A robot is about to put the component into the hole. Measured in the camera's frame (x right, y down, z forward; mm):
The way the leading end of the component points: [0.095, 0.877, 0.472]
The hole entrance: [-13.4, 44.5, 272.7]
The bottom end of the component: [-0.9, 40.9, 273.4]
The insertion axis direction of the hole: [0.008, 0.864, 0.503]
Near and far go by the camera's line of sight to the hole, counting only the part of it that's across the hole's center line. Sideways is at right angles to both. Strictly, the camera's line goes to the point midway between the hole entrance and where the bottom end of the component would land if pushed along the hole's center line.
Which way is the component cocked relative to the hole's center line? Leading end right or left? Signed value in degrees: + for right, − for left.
+5
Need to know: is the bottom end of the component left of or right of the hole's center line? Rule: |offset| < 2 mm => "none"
right
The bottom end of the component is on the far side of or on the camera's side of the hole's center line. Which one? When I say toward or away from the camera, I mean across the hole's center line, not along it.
far side
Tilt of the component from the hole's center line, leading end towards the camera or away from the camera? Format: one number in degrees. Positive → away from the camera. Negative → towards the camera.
-2
